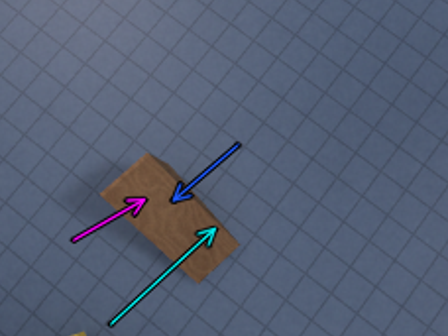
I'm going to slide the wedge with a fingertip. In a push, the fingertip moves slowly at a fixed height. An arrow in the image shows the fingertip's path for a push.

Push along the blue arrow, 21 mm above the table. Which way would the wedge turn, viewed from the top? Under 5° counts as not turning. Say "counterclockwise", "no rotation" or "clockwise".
no rotation
